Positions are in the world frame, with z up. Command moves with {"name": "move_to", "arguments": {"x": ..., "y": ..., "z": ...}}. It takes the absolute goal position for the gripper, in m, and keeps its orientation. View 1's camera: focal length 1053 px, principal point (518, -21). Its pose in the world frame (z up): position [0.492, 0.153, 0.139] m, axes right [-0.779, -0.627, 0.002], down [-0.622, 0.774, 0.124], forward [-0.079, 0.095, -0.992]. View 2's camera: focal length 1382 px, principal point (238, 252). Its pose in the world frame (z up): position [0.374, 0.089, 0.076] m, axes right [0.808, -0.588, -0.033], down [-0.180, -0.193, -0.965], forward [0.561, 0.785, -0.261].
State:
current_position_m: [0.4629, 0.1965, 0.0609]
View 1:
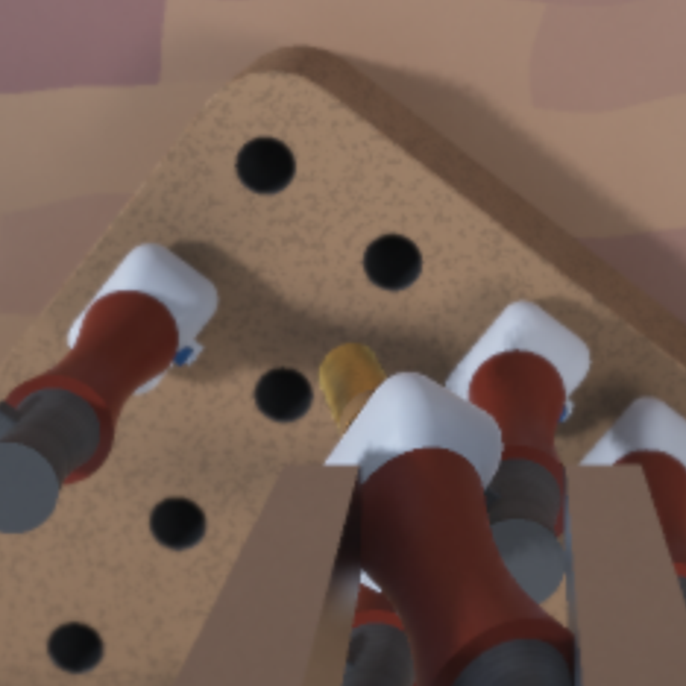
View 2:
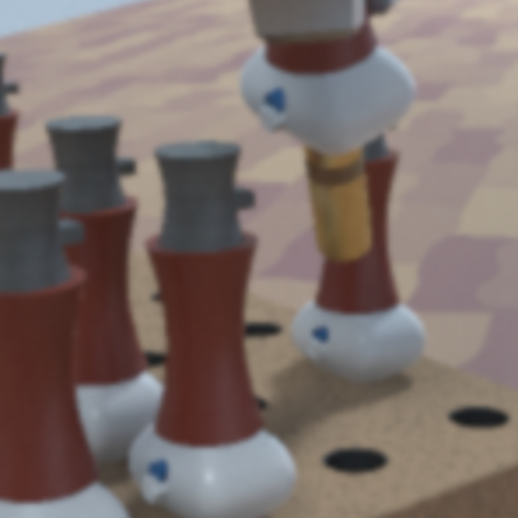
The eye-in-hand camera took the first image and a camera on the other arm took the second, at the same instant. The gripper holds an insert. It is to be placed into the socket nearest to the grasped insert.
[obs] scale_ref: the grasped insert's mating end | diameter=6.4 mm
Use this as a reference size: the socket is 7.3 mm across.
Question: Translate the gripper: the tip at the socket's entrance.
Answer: {"name": "move_to", "arguments": {"x": 0.4624, "y": 0.1944, "z": 0.0351}}
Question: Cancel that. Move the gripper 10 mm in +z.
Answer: {"name": "move_to", "arguments": {"x": 0.4629, "y": 0.1965, "z": 0.0709}}
